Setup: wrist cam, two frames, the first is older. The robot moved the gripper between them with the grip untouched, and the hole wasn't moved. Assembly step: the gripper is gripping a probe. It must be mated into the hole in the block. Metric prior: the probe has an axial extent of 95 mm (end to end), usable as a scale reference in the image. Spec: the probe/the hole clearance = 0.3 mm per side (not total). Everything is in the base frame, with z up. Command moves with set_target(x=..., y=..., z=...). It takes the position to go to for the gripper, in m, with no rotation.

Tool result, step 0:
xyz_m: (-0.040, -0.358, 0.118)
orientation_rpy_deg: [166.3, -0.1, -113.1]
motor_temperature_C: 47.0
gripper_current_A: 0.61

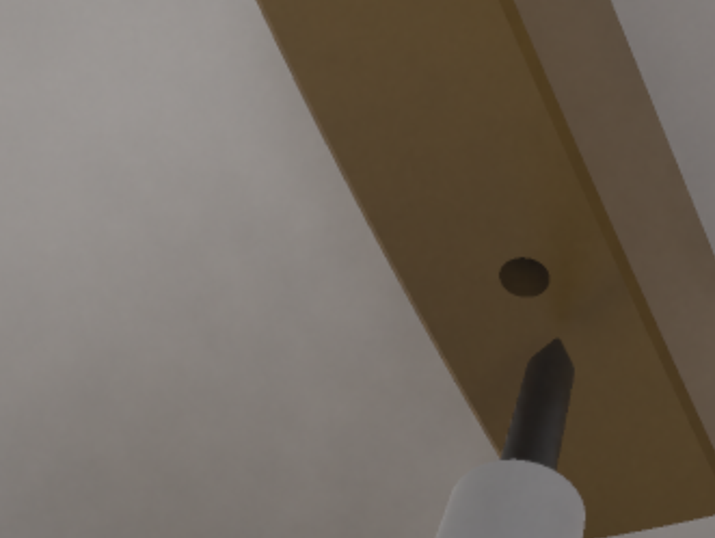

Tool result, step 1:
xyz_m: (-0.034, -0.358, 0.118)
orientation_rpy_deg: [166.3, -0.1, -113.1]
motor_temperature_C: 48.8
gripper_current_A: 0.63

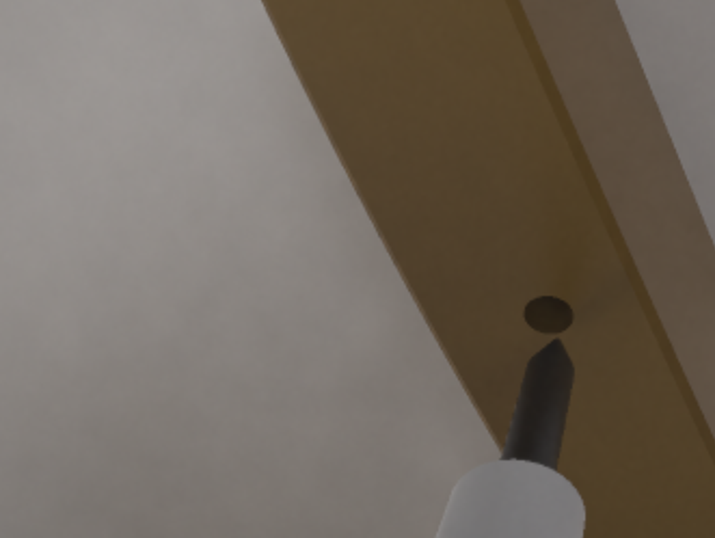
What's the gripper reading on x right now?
-0.034 m
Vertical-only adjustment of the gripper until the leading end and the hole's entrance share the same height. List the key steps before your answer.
Now at (-0.034, -0.358, 0.118)
Move by (0.000, 0.000, -0.001)
x: -0.034 + 0.000 = -0.034
y: -0.358 + 0.000 = -0.358
z: 0.118 - 0.001 = 0.117
=> set_target(x=-0.034, y=-0.358, z=0.117)
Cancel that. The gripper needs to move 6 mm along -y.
set_target(x=-0.034, y=-0.364, z=0.118)
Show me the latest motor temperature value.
48.8 C
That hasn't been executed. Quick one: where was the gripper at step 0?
(-0.040, -0.358, 0.118)
